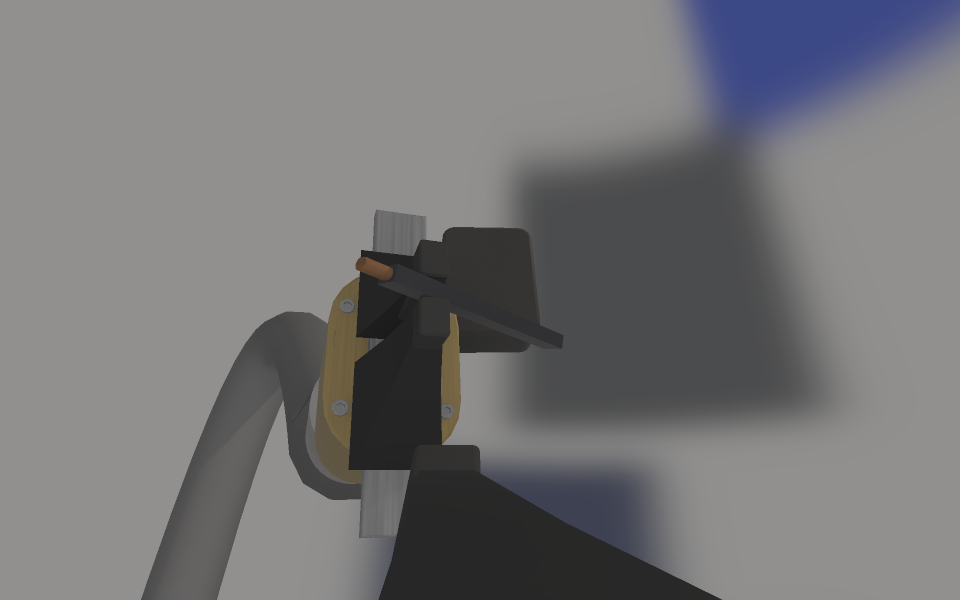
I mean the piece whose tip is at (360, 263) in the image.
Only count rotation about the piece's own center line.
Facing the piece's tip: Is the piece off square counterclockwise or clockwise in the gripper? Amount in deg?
clockwise, 15°
